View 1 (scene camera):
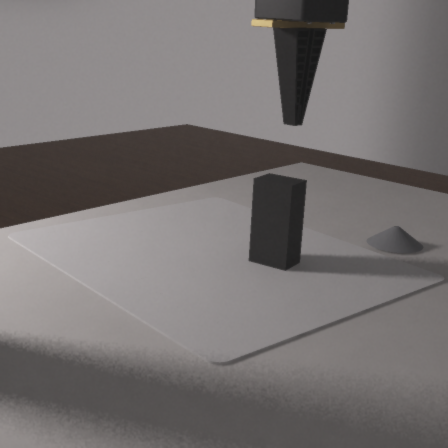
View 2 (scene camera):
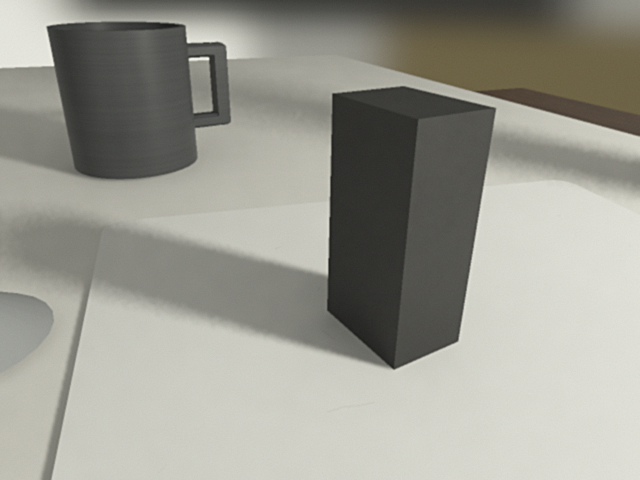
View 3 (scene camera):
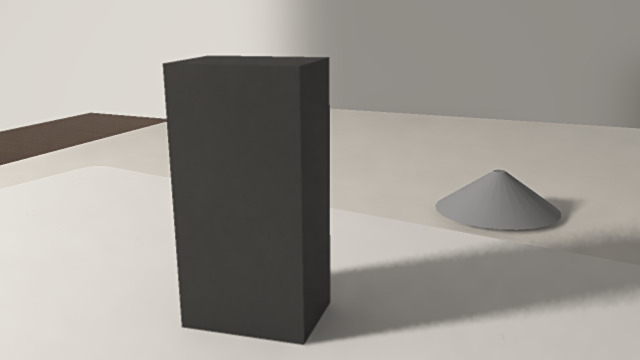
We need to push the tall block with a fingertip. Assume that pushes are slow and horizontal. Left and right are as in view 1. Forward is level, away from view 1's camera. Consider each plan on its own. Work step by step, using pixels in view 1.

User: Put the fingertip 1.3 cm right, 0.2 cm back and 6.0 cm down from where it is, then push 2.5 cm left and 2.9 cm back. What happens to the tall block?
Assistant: Center of mass: [277, 221]
Path: [301, 188] to [277, 194]
The push is 6.7 cm up, and the edge of the base is 1.5 cm past the center of mass.
Tipping takes table friction over about 0.2, and most tables have more.
Answer: It starts to tip over.

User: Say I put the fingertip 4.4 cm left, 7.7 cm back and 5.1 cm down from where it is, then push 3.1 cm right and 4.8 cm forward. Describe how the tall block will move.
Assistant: Center of mass: [277, 221]
Path: [244, 196] to [277, 184]
The push is 7.6 cm up, and the edge of the base is 1.4 cm past the center of mass.
Tipping takes table friction over about 0.2, and most tables have more.
Answer: It starts to tip over.

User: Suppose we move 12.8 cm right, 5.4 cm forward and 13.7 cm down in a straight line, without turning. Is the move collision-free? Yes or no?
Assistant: Path of the gripper's tip: [292, 124] to [397, 249]
Height above the table: 12.7 cm to -1.0 cm
After 15.9 cm, a finger hits the cone at [389, 229].
Answer: No

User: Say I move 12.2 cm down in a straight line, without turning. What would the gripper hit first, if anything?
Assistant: Path of the gripper's tip: [292, 124] to [283, 248]
Height above the table: 12.7 cm to 0.4 cm
After 8.5 cm, a finger hits the tall block at [288, 176].
Answer: The tall block
